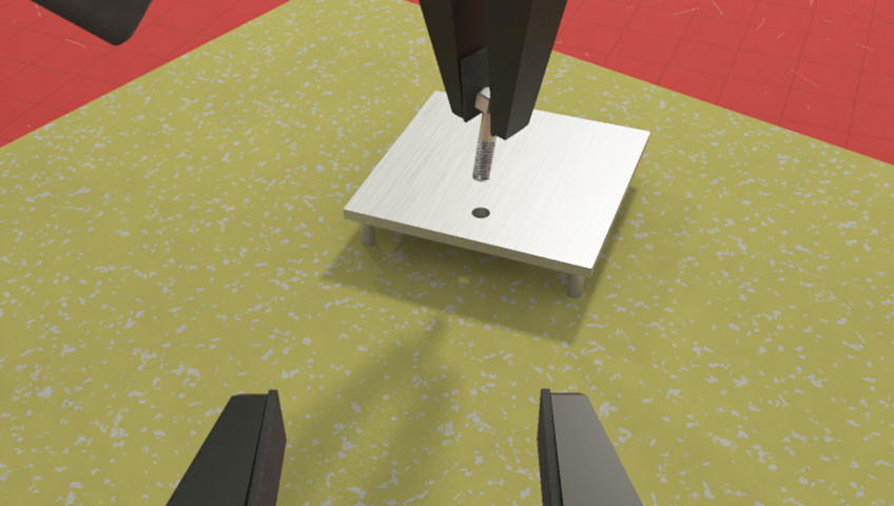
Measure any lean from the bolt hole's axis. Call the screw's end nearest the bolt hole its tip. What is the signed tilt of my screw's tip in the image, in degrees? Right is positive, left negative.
-8°

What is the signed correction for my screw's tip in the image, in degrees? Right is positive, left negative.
8°

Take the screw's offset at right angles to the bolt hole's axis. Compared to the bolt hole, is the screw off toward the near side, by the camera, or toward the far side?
Toward the near side, 2.4 mm.

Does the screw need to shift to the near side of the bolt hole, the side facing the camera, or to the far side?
far

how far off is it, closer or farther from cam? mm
closer, 2.4 mm

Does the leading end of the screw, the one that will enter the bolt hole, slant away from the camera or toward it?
toward

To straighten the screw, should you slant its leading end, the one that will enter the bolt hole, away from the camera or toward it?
away

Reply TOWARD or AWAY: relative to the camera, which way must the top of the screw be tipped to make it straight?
TOWARD
